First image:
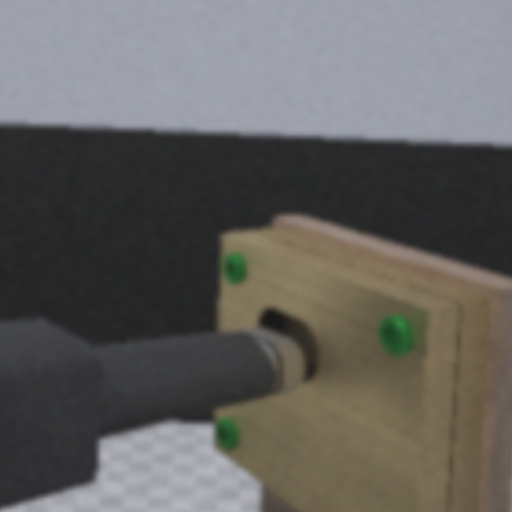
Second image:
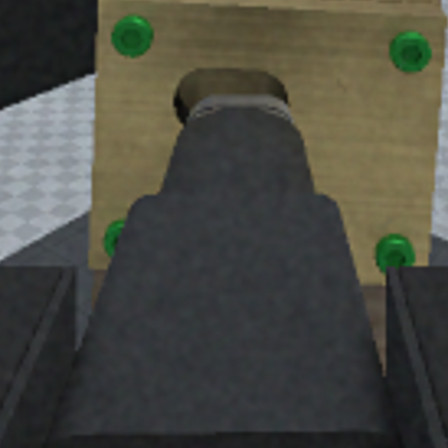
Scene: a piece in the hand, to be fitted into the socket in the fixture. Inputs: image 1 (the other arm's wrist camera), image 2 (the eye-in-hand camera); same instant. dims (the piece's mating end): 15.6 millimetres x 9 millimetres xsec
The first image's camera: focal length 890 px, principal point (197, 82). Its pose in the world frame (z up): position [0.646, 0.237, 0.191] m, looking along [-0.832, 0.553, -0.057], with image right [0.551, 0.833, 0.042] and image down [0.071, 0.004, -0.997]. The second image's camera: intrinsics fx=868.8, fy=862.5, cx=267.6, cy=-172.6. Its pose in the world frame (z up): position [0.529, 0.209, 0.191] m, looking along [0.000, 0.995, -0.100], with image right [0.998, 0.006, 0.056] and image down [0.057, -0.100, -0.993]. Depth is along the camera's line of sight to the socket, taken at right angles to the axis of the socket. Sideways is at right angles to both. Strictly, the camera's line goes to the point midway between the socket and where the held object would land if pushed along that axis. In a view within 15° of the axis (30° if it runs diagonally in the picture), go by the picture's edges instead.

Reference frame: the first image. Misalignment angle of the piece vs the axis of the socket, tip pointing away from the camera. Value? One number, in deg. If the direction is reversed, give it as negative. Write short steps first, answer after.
If it were straight, the piece would be seen about 53° from end-on
It's seen about 51° from end-on
Its rear end leans 53 - 51 = 2° toward the camera, so its tip points away from the camera
Answer: 2
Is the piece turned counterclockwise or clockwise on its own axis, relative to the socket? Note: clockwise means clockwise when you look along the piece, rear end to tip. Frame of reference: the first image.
Counterclockwise
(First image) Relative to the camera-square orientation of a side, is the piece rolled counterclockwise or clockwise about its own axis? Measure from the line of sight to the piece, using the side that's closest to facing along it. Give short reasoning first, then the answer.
Across its tip, its midline runs from (275, 382) to (276, 333)
Square to the camera, that would run from (280, 383) to (271, 333)
So it's rolled about 21° clockwise
Answer: Clockwise
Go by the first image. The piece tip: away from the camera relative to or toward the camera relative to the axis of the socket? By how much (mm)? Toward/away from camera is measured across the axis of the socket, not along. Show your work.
The first image: tip at (276, 358), socket at (286, 344)
The second image: tip at (240, 122), socket at (231, 103)
Let g be the gap along the axis, d the offset away from the first image's camera, and s the offset downward in the first image
s ≈ 2.0 mm
In the first image it looks 2.3 mm out along the axis: 0.79 g + 0.61 d = 2.3
In the second image it looks 1.7 mm across the axis (right is positive): -0.88 d + 0.48 s = 1.7
Solving: g = 3.6 mm, d = -0.8 mm
Answer: Toward, 0.8 mm
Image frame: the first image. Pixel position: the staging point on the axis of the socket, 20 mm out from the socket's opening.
(193, 363)
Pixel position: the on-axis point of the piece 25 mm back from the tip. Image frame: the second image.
(237, 206)
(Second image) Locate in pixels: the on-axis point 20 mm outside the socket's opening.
(223, 166)
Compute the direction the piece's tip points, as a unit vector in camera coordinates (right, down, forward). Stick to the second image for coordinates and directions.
[-0.02, -0.07, 1.00]
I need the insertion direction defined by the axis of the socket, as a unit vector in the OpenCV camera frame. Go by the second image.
[0.01, -0.10, 0.99]
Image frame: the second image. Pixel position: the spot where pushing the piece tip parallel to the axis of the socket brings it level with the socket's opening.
(241, 112)
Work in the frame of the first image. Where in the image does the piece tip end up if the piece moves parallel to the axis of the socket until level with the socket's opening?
(291, 354)
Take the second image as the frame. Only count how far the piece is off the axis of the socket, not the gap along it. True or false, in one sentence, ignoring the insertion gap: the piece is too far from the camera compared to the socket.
True, it is too far from the camera.
